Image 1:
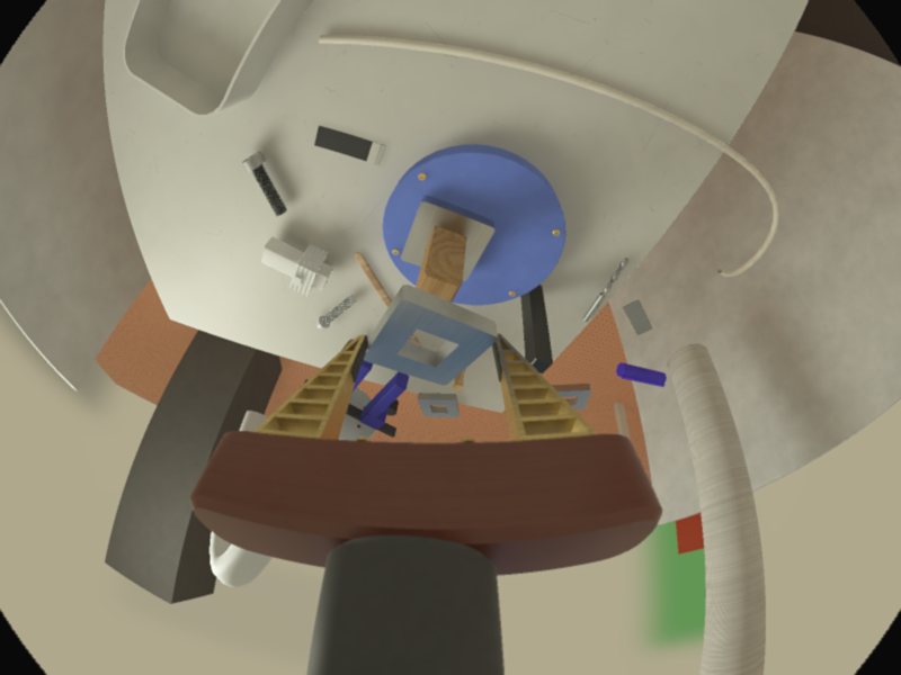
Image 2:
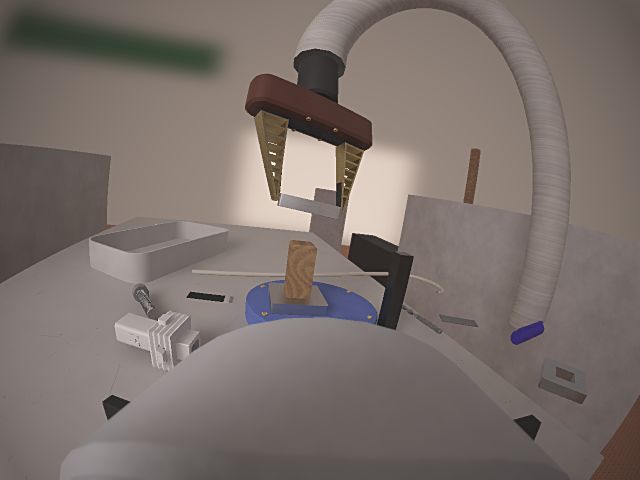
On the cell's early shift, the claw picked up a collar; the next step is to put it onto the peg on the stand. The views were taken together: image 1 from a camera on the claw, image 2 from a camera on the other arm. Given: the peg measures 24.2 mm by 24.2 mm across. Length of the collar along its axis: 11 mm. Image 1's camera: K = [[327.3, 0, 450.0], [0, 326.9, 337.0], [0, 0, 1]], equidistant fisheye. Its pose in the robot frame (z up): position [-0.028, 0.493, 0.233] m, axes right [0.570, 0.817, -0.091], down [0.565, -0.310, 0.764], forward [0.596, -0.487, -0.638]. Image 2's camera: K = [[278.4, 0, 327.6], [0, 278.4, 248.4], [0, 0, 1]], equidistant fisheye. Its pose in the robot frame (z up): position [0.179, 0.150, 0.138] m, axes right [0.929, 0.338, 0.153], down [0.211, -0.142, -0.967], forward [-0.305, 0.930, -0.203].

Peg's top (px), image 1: [436, 292]
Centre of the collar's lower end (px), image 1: [427, 333]
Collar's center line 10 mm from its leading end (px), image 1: [427, 347]
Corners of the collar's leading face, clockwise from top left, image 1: [404, 282], [497, 322], [445, 371], [364, 344]
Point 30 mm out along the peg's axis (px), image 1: [430, 328]
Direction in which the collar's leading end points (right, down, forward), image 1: [-0.01, -0.77, 0.64]
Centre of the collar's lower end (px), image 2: [308, 211]
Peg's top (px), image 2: [303, 242]
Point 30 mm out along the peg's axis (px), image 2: [307, 212]
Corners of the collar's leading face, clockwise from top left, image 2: [276, 205], [282, 204], [333, 216], [339, 220]
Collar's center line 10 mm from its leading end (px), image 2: [310, 201]
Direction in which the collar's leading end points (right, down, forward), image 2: [-0.24, 0.96, 0.15]
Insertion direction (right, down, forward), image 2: [-0.15, 0.97, 0.20]
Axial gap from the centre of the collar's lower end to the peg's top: 31.6 mm
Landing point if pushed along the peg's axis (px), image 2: [303, 243]
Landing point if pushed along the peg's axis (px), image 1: [434, 295]
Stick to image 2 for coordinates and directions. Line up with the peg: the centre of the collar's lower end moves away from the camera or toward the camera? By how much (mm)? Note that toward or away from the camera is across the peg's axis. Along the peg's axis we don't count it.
Away, 3.0 mm
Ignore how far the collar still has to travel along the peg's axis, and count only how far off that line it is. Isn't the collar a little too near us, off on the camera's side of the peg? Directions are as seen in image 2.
Yes
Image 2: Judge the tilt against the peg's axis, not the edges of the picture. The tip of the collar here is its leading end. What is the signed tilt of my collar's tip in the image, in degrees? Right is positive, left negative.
-5.0°
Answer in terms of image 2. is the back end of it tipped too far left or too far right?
right
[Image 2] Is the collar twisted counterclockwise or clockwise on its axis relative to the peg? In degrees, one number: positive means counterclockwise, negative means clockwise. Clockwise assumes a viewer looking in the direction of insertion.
-10.2
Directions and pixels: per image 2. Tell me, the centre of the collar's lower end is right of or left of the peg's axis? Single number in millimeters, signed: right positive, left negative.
0.4
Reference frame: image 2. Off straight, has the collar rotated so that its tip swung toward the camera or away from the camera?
Toward the camera
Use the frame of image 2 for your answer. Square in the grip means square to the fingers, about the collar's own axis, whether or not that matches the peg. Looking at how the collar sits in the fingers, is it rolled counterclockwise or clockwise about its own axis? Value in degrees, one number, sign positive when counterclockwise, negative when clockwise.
-31.5
